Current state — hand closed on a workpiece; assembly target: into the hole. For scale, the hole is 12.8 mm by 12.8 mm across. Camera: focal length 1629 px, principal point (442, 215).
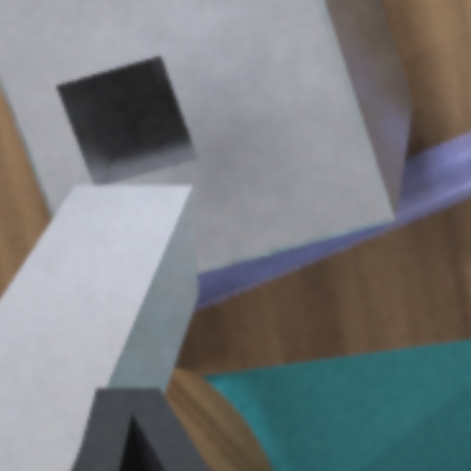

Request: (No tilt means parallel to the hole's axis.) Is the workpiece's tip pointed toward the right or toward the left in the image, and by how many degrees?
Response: Toward the left, 2°
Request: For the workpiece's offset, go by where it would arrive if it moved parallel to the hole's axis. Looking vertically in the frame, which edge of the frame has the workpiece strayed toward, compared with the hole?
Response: The bottom edge
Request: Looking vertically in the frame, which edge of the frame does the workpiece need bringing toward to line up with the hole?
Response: The top edge
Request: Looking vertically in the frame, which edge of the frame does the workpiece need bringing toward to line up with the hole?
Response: The top edge
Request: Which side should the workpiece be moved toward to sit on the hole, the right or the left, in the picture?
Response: left
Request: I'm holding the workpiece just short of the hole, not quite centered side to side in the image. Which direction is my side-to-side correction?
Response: Leftward.
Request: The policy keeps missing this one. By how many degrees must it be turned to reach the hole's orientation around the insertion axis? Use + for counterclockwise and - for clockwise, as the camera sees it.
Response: 16°
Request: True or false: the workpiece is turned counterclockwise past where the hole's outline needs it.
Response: False
